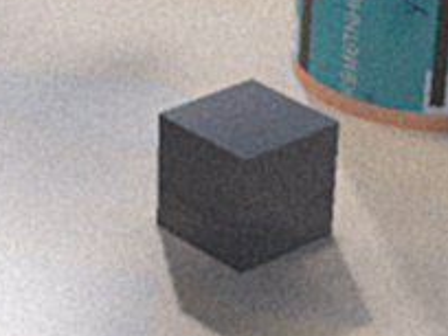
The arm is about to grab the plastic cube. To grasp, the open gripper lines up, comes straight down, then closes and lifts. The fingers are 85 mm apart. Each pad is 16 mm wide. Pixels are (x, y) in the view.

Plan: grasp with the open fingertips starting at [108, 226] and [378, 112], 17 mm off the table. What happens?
It's held firmly, and lifts cleanly.
